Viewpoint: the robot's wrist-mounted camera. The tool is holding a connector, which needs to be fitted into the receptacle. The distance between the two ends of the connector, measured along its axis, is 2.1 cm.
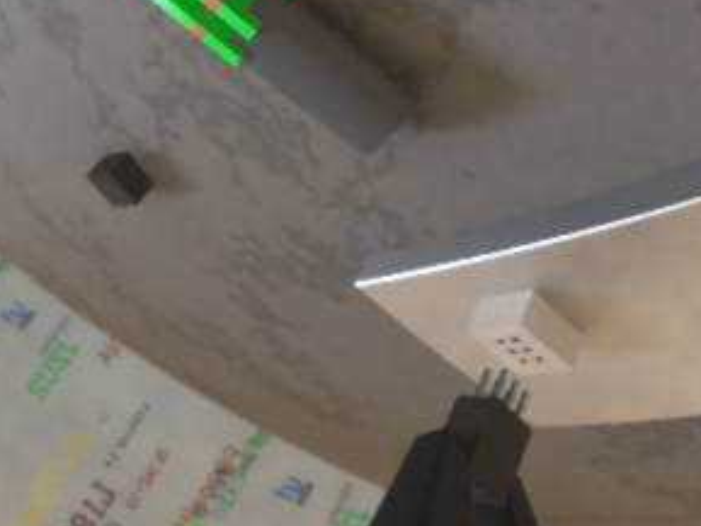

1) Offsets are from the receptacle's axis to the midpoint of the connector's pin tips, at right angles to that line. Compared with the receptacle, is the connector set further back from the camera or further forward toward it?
Further forward
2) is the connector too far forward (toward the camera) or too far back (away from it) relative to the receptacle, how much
too far forward, 5 mm
